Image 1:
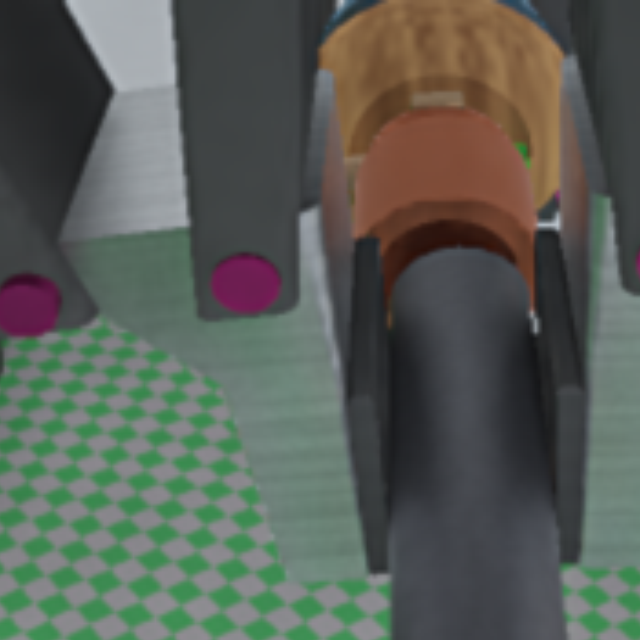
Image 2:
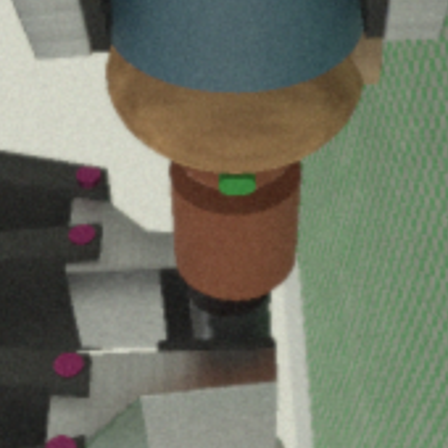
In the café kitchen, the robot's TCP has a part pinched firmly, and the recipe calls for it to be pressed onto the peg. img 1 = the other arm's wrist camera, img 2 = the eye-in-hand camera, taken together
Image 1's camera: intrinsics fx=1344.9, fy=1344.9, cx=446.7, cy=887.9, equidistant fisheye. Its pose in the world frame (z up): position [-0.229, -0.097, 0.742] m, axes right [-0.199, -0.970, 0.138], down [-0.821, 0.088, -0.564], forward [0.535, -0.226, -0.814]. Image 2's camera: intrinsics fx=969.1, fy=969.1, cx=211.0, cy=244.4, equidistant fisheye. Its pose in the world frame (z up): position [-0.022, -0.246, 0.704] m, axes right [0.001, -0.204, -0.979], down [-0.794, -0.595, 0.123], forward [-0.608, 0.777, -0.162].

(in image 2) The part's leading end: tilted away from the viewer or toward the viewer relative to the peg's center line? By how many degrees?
0°

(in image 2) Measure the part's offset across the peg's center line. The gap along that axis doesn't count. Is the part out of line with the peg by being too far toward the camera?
No

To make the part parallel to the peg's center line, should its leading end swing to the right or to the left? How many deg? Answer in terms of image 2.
right, 2°

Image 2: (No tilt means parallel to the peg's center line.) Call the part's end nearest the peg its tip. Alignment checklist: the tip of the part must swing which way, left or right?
right
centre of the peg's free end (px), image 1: (460, 304)
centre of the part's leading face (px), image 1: (448, 279)
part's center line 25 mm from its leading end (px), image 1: (441, 163)
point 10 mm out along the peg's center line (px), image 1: (457, 246)
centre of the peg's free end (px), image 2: (228, 285)
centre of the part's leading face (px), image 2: (235, 254)
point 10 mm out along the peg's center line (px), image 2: (225, 242)
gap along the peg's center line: 6.1 mm
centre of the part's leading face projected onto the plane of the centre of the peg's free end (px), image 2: (237, 279)
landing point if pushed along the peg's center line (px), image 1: (449, 316)

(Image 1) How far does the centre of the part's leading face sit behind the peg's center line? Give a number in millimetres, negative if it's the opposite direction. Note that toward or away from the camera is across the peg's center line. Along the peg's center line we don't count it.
1.4

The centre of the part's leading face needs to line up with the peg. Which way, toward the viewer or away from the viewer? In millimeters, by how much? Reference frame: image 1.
toward, 1.4 mm
